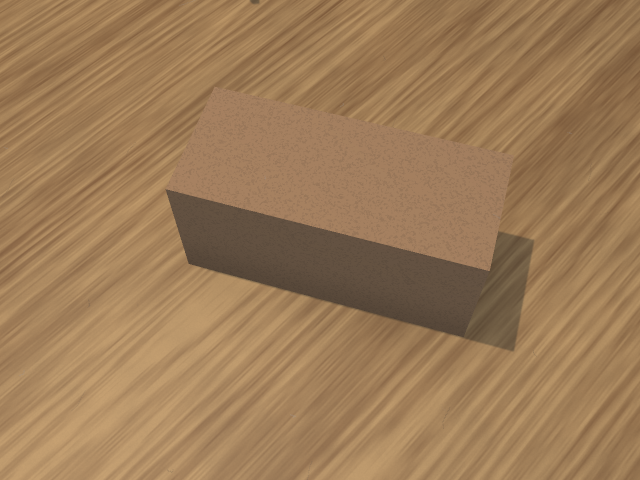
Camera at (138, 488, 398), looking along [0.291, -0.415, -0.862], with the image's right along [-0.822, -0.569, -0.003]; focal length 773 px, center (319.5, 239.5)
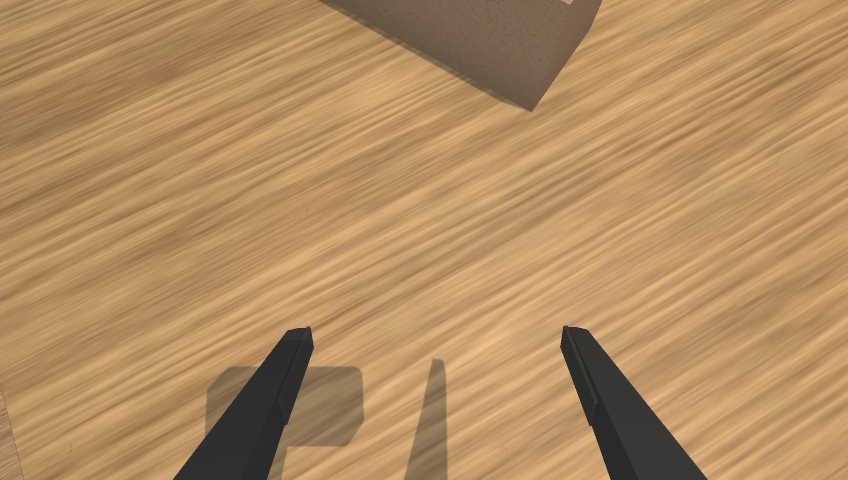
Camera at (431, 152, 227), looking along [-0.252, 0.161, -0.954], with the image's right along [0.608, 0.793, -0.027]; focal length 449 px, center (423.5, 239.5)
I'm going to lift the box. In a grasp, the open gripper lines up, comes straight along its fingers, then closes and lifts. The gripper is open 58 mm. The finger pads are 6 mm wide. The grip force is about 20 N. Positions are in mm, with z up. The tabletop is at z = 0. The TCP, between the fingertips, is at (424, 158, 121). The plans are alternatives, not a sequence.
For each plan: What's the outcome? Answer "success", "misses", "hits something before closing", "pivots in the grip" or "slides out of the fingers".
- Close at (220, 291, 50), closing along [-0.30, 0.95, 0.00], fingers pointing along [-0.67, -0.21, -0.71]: hits something before closing
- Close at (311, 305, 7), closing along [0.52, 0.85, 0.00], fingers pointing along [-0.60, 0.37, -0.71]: hits something before closing
